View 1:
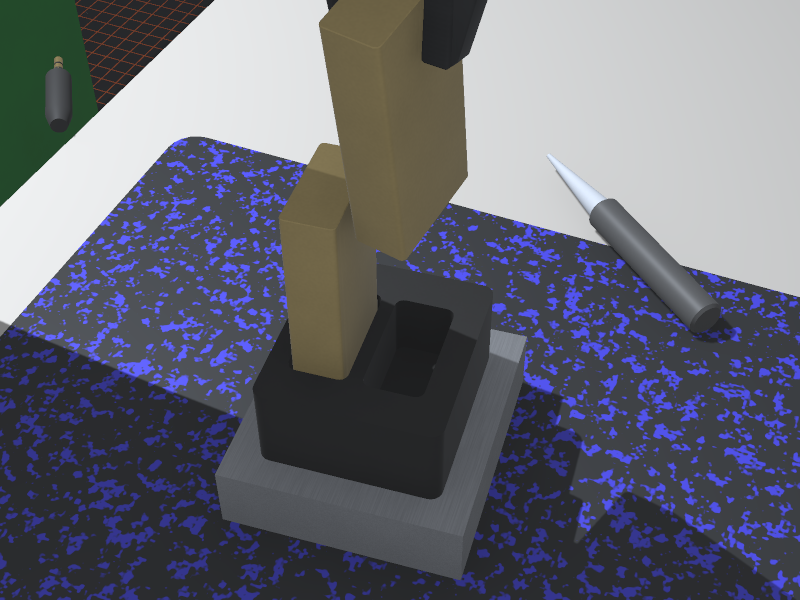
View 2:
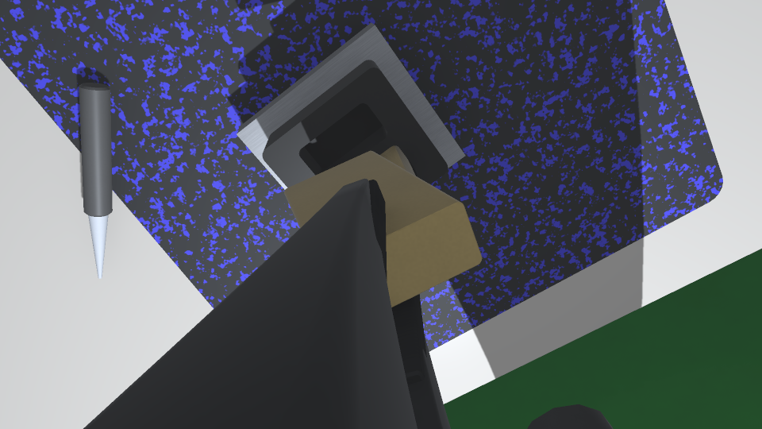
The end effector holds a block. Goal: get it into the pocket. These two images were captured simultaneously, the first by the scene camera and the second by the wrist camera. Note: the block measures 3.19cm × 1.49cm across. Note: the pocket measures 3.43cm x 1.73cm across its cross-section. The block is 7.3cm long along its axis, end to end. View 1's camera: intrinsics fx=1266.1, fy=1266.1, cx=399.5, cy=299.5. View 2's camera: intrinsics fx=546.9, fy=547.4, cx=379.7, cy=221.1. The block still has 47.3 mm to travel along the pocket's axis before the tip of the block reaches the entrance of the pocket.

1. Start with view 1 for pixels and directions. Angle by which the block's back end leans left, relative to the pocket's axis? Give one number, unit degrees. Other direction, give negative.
+4
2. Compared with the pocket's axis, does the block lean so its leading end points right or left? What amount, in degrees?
right, 4°
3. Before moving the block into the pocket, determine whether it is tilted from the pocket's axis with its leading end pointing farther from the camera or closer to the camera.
farther
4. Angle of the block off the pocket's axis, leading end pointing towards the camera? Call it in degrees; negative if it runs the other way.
-11
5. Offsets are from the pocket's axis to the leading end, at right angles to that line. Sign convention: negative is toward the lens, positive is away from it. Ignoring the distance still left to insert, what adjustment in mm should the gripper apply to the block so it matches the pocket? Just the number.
-4.4
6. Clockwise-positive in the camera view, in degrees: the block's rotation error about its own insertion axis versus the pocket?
16°
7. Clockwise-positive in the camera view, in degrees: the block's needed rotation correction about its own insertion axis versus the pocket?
-16°
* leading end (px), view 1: [412, 206]
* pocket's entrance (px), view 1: [409, 346]
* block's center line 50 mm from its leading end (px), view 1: [397, 66]
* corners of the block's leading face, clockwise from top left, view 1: [420, 152], [470, 174], [404, 263], [353, 239]
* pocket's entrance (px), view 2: [343, 143]
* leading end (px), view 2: [337, 189]
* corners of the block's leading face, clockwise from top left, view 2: [282, 190], [373, 149], [389, 189], [301, 230]
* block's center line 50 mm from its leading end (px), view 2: [376, 233]
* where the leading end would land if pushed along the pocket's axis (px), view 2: [335, 151]
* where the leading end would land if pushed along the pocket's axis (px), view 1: [412, 335]
